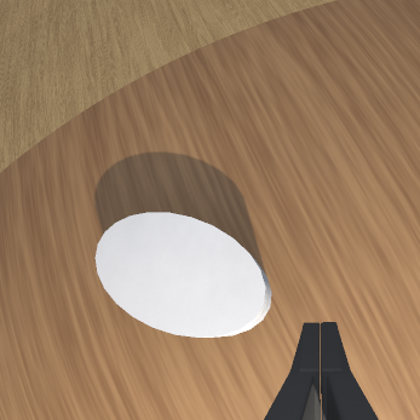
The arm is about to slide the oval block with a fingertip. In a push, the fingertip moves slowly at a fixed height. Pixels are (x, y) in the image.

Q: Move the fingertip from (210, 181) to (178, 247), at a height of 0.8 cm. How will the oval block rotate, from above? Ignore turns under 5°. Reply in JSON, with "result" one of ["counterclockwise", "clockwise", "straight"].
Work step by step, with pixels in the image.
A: In the image, it goes mostly down.
The center of mass is at (179, 275).
The push's line passes left of the center of mass.
Pushing down, left of the center of mass, turns it counterclockwise.
Answer: {"result": "counterclockwise"}
